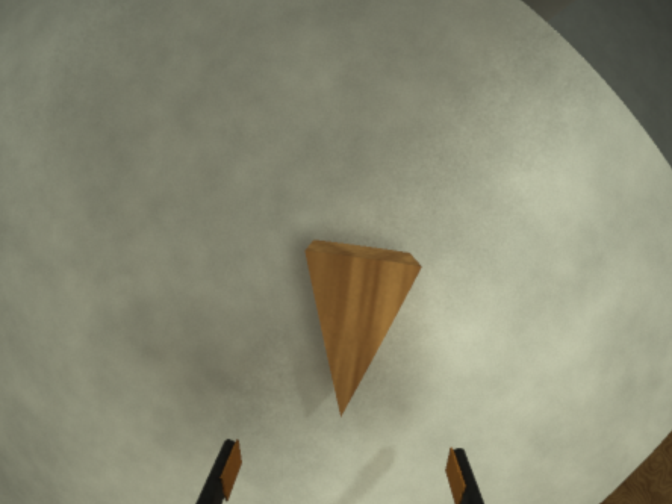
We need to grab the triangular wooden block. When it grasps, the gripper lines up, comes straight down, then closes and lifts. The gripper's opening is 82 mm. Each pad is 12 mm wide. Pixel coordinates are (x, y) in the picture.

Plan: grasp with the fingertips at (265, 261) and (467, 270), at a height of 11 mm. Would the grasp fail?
No
